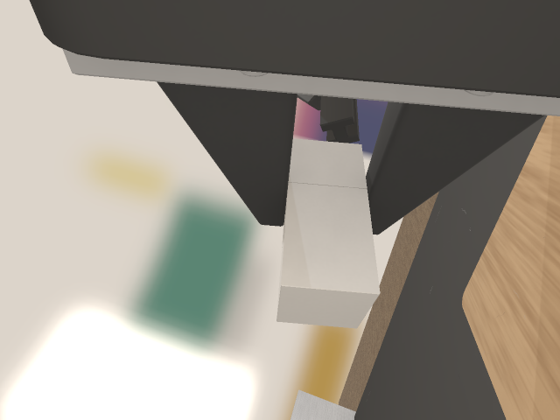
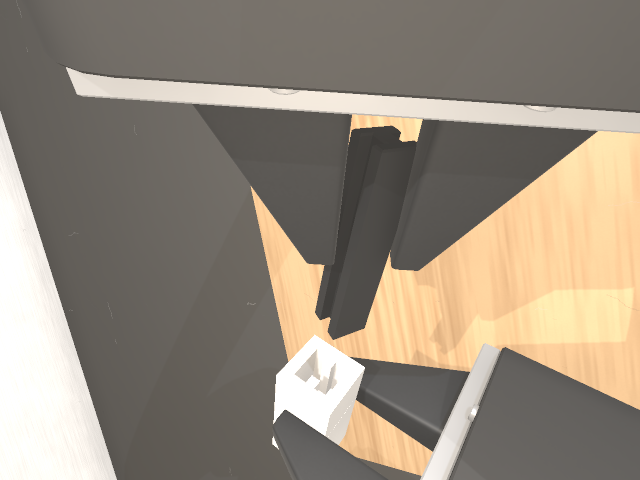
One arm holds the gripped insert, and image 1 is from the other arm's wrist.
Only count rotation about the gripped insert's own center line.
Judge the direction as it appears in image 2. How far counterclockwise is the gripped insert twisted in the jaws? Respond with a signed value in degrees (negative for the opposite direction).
31.0
